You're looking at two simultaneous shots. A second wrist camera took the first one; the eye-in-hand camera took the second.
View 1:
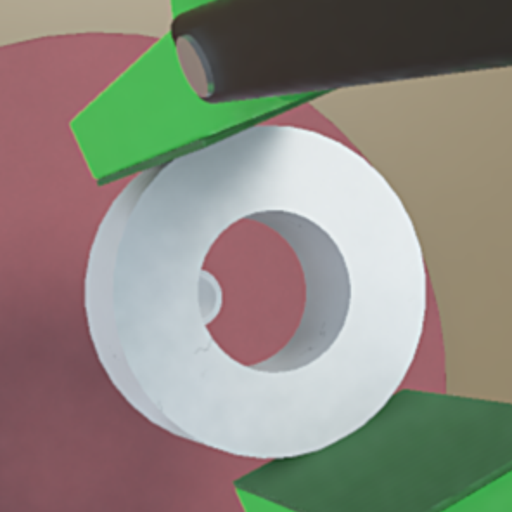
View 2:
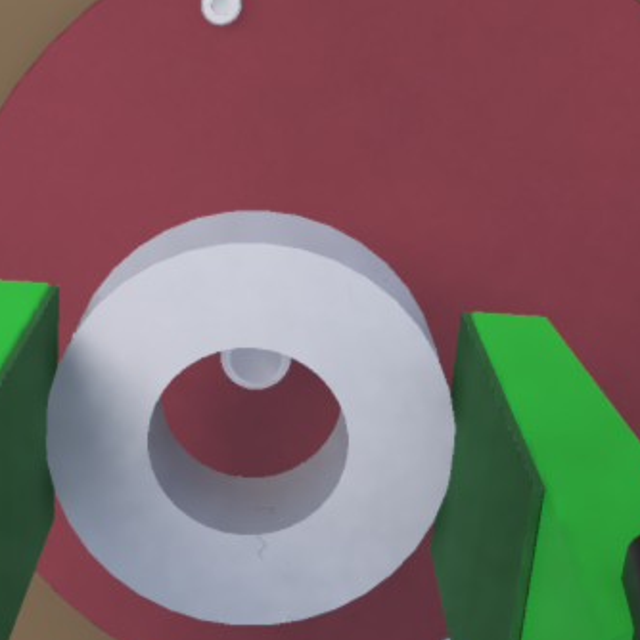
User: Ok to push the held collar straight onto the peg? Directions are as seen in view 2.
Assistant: Yes. It's lined up and straight, so push it straight on.
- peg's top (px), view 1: [196, 297]
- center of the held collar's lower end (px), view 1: [236, 292]
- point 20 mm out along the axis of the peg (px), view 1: [243, 297]
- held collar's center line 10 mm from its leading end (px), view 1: [263, 291]
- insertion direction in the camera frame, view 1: [-0.37, 0.02, 0.93]
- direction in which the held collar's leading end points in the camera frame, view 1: [-0.37, 0.02, 0.93]
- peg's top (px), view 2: [255, 359]
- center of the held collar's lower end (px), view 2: [251, 393]
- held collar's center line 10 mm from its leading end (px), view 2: [248, 427]
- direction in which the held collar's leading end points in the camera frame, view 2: [0.10, -0.36, 0.93]
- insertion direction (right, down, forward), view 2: [0.10, -0.36, 0.93]
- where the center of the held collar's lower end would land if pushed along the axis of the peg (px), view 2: [254, 350]
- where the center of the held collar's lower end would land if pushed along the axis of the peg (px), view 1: [201, 293]
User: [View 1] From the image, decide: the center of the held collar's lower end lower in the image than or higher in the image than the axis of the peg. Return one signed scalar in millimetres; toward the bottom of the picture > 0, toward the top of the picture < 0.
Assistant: -0.6
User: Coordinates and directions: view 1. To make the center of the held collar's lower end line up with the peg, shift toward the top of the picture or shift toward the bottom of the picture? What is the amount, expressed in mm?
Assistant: 0.6 mm down
